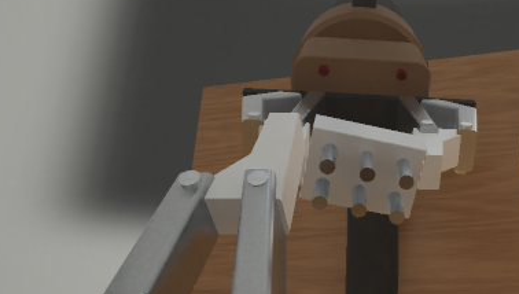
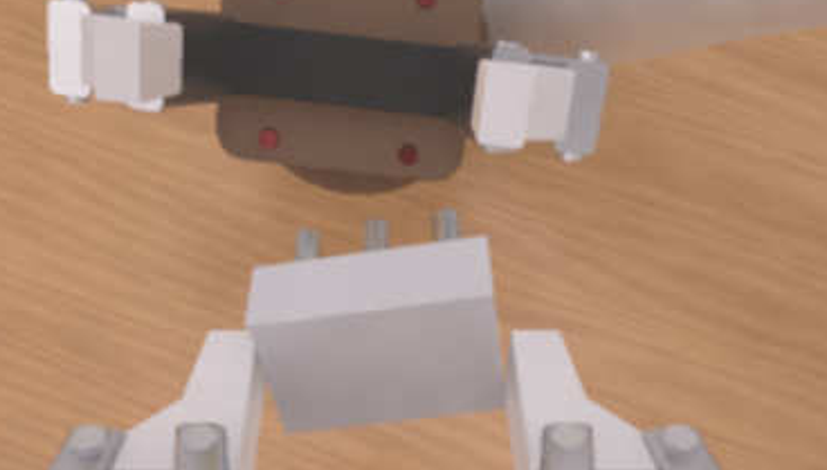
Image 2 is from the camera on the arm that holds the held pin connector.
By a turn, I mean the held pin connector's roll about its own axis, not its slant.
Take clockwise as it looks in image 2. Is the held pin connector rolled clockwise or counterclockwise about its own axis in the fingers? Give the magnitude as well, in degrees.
counterclockwise, 10 degrees
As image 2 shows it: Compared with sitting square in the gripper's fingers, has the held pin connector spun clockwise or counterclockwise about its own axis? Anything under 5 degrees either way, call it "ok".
counterclockwise
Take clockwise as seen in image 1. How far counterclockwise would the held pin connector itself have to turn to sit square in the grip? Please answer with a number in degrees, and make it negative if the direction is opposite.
10
